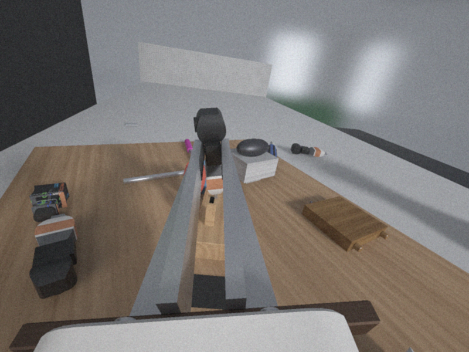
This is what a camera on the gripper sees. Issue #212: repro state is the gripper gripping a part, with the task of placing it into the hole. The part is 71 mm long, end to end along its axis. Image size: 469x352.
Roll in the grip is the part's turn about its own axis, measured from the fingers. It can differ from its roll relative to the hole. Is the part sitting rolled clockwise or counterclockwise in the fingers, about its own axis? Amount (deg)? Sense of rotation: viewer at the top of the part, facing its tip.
Can't tell exactly from this view: somewhere between 29° clockwise and 10° counterclockwise. A closer look or another angle would help.

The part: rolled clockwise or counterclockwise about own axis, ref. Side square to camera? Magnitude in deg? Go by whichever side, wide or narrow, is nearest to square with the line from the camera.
Unclear from this view: somewhere between 28° clockwise and 11° counterclockwise. I'd look again from closer, or from another side.

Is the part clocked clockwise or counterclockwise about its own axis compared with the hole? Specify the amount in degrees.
Unclear from this view: probably between 9° clockwise and 31° counterclockwise. I'd look again from closer, or from another side.

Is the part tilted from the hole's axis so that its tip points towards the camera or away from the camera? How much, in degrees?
away, 11°

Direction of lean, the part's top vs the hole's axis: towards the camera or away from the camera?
towards

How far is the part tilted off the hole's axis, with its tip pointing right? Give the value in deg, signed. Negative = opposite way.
8

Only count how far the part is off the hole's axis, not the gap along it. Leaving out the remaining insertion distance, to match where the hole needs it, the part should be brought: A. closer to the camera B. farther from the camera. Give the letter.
A

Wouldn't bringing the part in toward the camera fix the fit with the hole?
Yes
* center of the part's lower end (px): [215, 195]
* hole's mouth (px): [211, 199]
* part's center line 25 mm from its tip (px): [213, 170]
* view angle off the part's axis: 46°
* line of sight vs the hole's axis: 56°
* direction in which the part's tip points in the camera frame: [0.00, 0.78, 0.62]
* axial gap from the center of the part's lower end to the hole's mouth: 2.3 mm
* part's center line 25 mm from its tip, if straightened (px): [218, 167]
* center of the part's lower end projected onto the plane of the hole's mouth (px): [215, 197]
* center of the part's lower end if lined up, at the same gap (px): [212, 197]
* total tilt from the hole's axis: 14°
